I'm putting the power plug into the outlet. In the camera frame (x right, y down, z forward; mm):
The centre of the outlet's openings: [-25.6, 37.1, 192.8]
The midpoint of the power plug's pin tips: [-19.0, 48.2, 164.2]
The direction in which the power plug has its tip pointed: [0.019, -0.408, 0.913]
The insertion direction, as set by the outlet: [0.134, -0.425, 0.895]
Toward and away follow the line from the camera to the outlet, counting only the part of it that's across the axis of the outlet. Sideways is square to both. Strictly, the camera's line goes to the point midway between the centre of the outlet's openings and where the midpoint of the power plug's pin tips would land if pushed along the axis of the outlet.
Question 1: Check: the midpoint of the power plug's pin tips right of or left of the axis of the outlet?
right
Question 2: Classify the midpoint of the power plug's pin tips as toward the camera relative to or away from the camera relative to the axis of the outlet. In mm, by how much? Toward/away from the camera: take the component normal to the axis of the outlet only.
toward, 6 mm
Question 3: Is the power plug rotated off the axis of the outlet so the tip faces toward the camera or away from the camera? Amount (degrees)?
away, 3°
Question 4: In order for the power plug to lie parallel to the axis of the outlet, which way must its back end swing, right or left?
left
